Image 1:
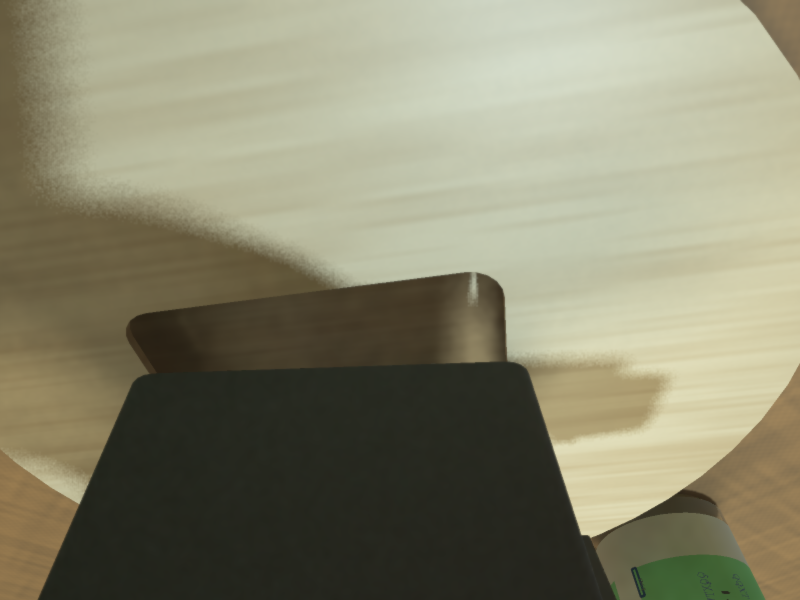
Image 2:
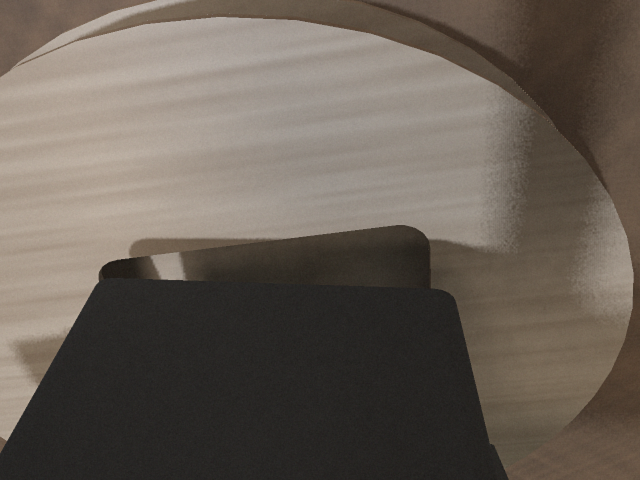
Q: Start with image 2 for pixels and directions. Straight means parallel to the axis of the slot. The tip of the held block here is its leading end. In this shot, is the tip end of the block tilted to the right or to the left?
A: It's tilted to the right.
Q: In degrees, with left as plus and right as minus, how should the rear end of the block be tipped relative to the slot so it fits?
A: -3°
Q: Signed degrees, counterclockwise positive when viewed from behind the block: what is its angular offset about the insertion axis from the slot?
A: -9
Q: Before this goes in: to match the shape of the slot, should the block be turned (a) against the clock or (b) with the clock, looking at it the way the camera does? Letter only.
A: a
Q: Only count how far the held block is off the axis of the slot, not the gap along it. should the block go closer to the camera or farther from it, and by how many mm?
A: farther from the camera, 2.6 mm
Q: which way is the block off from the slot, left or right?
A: left
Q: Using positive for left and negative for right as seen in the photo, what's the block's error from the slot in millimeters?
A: +0.6 mm
